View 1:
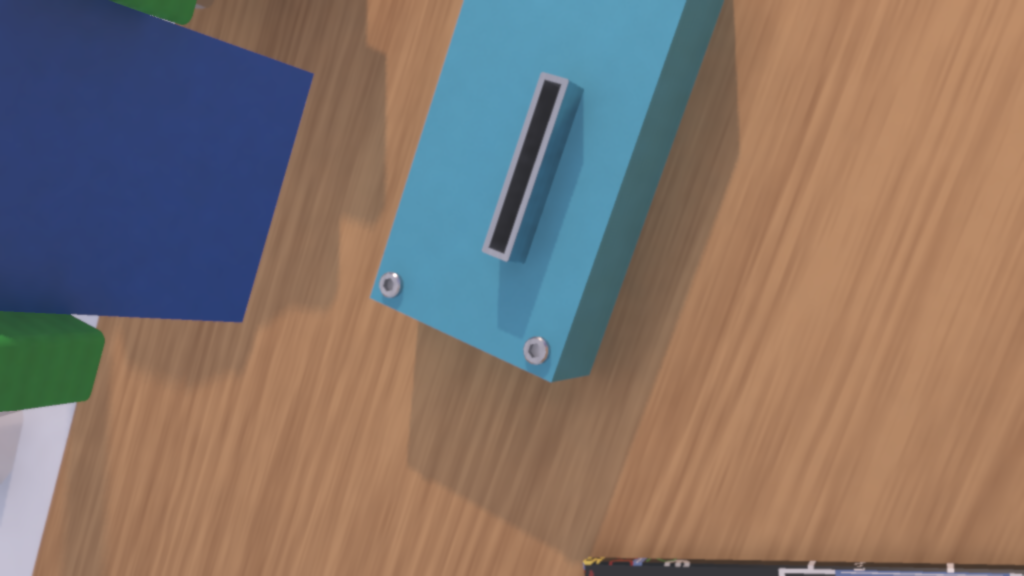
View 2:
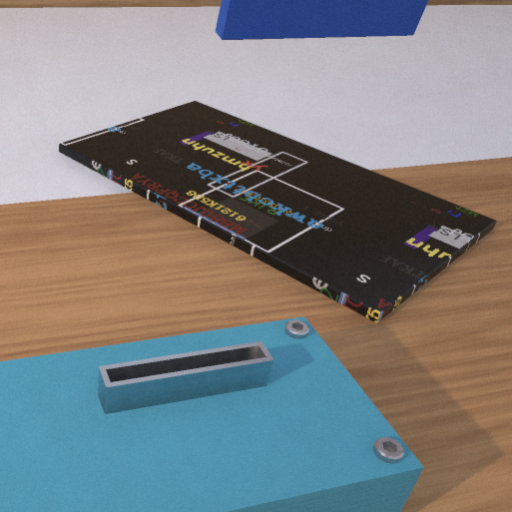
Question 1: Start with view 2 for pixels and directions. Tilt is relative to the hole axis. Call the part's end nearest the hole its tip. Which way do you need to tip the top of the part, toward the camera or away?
away

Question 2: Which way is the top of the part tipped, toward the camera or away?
toward

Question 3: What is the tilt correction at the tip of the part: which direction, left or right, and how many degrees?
Right, 5°

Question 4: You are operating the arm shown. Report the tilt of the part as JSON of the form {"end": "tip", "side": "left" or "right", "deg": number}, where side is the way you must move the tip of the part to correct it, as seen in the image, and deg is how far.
{"end": "tip", "side": "right", "deg": 5}

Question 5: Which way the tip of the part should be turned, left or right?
It should be turned to the right.

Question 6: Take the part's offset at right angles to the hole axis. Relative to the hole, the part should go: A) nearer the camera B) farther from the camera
A

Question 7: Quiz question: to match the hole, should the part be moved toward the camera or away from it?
Toward it

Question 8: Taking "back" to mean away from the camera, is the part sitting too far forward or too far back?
too far back

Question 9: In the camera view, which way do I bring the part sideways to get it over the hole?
To the left

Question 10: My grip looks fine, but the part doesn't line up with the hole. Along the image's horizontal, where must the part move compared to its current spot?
To the left of it.
